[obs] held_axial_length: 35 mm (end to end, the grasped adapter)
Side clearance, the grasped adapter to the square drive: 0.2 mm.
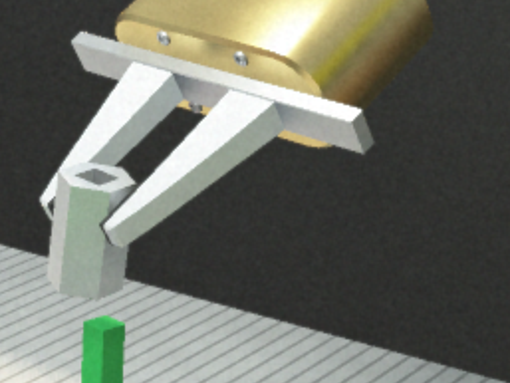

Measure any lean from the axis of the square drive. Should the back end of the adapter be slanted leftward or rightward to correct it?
It should be slanted leftward.

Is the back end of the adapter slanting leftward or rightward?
It slants rightward.

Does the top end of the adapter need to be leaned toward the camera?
No

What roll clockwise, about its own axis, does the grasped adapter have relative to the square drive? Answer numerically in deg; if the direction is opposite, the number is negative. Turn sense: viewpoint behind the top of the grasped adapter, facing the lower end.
-8

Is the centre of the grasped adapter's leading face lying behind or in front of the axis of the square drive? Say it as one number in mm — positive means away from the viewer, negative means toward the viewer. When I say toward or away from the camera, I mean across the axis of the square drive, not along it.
1.3

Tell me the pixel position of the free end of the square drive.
(104, 322)

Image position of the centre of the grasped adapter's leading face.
(84, 283)

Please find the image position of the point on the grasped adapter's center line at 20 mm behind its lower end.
(91, 223)

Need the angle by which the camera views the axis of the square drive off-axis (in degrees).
69

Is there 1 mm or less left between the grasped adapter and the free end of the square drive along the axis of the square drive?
no

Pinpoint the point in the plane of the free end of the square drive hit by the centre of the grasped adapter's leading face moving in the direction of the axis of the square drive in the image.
(83, 320)

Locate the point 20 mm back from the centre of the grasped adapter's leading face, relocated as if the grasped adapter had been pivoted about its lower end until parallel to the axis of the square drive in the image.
(86, 221)

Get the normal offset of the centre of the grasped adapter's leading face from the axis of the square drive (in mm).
6.5
